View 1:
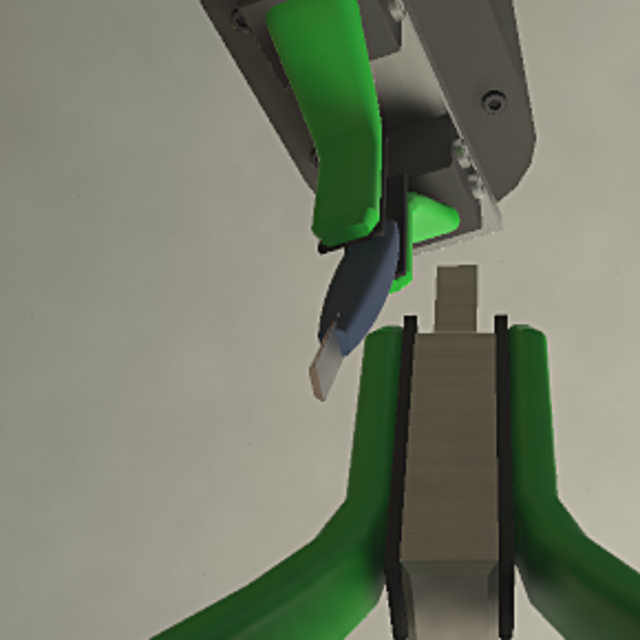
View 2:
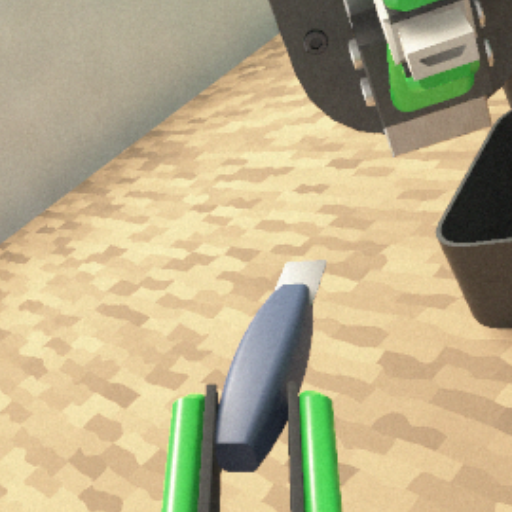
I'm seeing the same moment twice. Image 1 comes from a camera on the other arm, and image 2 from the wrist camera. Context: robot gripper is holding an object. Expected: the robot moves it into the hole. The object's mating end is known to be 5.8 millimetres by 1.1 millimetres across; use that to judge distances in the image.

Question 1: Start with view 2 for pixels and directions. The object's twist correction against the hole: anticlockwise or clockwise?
The twist correction is anticlockwise.

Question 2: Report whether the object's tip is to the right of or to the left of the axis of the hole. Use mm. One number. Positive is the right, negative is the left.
-23

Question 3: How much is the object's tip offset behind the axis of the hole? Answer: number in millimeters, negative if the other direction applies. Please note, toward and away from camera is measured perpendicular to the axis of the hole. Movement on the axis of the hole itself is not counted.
20

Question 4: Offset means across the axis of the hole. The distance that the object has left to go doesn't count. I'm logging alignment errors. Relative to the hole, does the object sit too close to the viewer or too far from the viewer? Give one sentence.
It sits too far from the viewer.

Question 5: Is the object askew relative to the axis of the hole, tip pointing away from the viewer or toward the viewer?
Away

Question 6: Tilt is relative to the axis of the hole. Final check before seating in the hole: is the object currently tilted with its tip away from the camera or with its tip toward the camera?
It is tilted with its tip 8° away from the camera.

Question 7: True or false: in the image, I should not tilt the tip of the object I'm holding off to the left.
False

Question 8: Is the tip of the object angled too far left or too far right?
Too far right
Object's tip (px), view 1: (315, 384)
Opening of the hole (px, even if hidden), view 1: (458, 296)
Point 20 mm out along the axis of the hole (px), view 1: (461, 169)
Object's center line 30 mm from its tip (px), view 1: (375, 254)
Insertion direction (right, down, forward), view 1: [0.01, 0.63, -0.78]
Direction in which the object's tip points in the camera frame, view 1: [-0.13, 0.45, -0.88]
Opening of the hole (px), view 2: (443, 56)
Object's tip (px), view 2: (307, 264)
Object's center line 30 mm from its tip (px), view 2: (253, 411)
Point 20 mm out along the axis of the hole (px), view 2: (477, 128)
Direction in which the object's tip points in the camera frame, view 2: [0.22, -0.51, 0.83]
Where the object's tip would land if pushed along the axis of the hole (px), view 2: (304, 225)
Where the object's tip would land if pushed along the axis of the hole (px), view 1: (304, 450)
